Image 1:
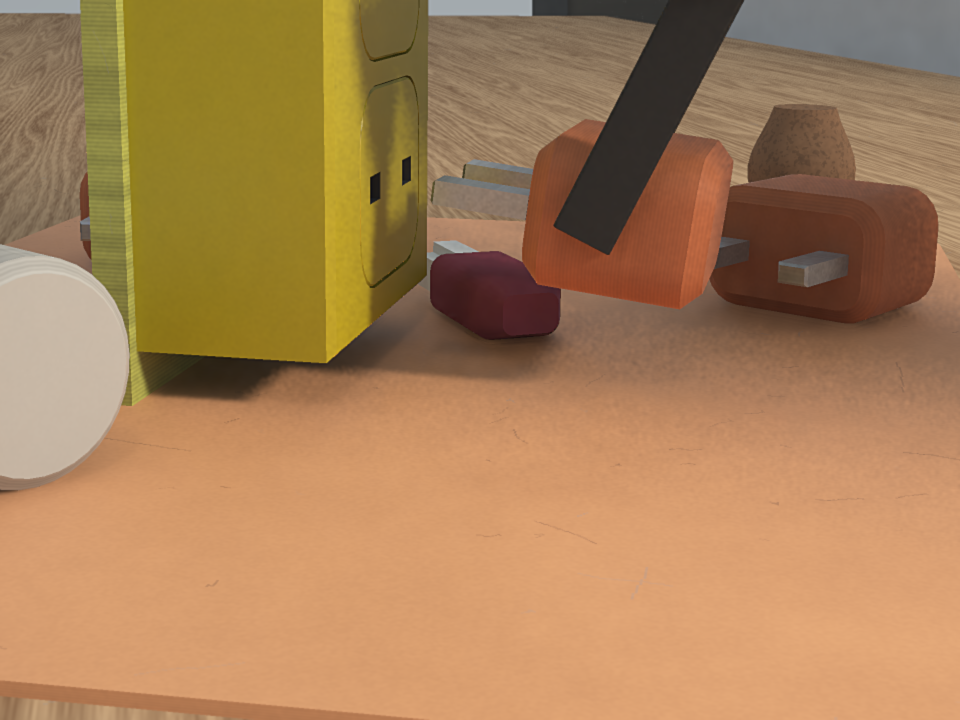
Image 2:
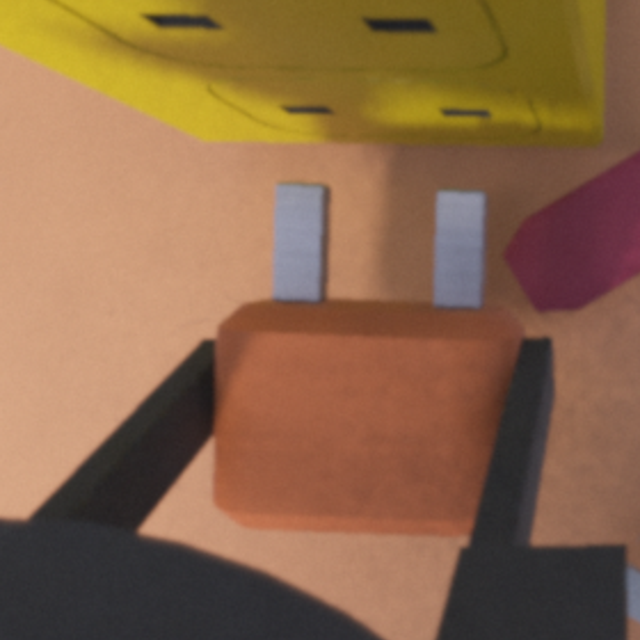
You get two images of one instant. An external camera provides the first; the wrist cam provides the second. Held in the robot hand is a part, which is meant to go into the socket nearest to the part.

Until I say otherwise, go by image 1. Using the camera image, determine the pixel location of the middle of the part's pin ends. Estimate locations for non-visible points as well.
(451, 180)

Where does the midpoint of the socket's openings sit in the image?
(391, 178)

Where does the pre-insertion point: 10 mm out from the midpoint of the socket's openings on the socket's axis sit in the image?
(448, 181)

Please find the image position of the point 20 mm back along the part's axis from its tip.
(565, 199)

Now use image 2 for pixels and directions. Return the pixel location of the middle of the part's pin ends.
(383, 186)

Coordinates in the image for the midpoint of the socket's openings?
(386, 111)

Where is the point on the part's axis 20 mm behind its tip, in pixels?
(379, 329)

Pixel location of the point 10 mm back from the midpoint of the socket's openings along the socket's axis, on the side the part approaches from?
(384, 182)

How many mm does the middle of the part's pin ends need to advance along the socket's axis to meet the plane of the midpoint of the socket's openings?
10.5 mm

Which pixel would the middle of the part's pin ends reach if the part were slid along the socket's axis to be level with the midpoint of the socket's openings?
(386, 111)

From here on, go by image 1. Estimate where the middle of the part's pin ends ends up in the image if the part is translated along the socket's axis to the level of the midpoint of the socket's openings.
(391, 177)

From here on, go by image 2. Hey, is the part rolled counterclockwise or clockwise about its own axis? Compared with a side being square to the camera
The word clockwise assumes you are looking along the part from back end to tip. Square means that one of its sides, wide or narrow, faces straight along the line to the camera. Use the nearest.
counterclockwise

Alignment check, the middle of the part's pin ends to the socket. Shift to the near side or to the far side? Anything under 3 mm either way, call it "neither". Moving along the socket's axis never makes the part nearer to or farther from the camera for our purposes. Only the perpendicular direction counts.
neither

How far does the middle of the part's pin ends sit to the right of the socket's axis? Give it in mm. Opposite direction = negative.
-0.1

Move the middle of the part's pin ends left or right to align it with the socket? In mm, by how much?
0.1 mm right

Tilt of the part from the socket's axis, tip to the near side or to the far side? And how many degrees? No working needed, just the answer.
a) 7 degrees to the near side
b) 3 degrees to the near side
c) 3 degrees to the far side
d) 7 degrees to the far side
a

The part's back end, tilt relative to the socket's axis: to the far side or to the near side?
far side

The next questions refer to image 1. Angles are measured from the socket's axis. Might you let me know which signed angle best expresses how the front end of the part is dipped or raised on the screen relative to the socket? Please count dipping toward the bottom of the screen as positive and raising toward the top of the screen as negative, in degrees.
-7°

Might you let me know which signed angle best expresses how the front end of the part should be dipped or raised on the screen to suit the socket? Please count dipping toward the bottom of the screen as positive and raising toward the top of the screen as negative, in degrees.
+7°
